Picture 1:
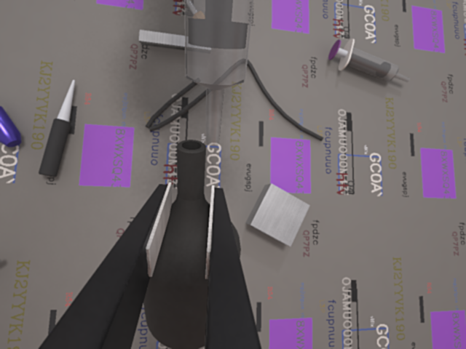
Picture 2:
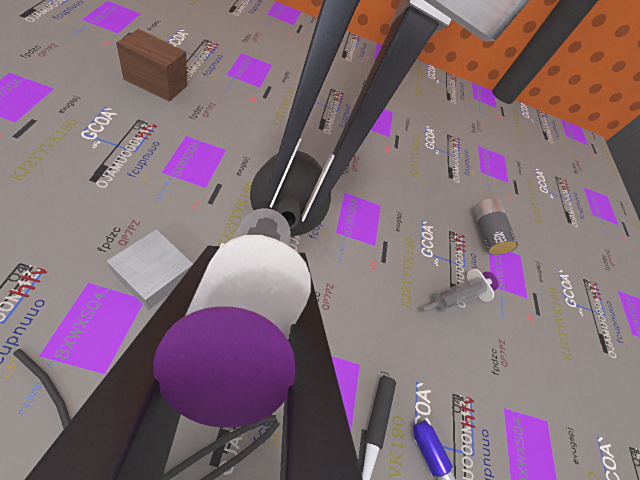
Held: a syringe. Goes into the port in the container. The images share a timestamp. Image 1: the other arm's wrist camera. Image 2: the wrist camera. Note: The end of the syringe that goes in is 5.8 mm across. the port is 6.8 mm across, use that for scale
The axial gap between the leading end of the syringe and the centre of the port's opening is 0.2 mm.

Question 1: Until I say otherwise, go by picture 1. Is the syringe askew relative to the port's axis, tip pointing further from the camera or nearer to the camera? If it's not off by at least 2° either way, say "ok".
ok

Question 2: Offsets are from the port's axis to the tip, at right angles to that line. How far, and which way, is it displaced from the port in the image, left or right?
7.3 mm right

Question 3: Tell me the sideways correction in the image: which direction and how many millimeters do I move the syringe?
Left, 7.3 mm

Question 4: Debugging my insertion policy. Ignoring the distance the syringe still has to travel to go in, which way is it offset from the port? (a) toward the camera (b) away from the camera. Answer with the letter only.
b

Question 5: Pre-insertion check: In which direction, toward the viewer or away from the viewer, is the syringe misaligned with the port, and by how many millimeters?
Away from the viewer, 2.3 mm
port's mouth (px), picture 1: x=191, y=145
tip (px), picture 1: x=212, y=143
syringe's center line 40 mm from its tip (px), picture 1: x=218, y=8
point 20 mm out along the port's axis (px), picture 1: x=192, y=85
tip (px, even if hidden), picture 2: x=269, y=217
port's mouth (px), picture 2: x=287, y=218
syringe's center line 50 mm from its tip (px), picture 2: x=257, y=260
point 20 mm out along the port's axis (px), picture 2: x=285, y=232
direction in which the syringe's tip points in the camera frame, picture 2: [-0.06, -0.31, 0.95]
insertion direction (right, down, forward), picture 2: [-0.04, -0.31, 0.95]
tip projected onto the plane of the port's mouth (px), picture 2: x=269, y=217
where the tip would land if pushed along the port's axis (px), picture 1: x=212, y=143
